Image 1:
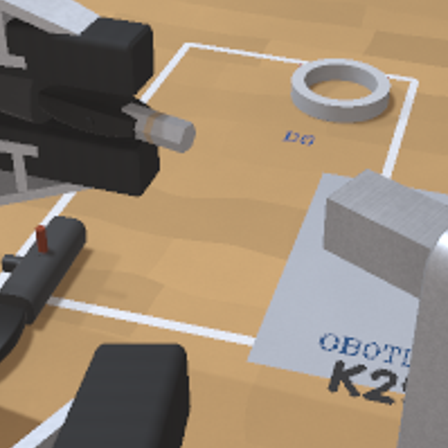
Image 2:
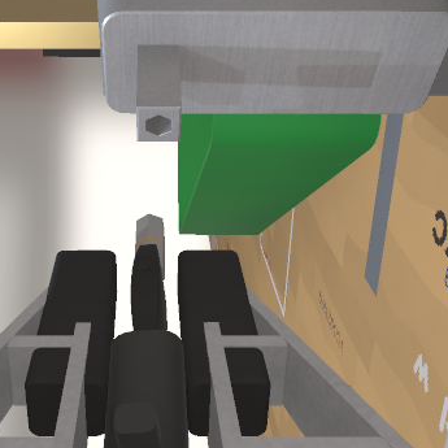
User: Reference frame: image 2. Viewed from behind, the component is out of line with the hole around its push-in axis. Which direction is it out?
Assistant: Counterclockwise

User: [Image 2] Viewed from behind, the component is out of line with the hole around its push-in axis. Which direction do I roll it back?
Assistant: Clockwise

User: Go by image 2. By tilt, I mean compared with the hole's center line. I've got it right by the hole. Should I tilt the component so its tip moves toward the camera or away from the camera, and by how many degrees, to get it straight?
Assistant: Tip toward the camera, 12°

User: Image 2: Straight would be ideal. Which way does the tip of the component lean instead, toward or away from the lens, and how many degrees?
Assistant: Away from the lens, 12°

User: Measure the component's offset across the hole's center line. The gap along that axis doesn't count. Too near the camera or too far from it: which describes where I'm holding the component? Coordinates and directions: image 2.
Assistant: Too near the camera.

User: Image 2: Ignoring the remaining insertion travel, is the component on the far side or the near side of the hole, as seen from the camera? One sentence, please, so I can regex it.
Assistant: It is on the near side.

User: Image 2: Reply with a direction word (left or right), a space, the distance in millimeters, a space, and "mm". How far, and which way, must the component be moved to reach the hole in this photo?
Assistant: right 1 mm
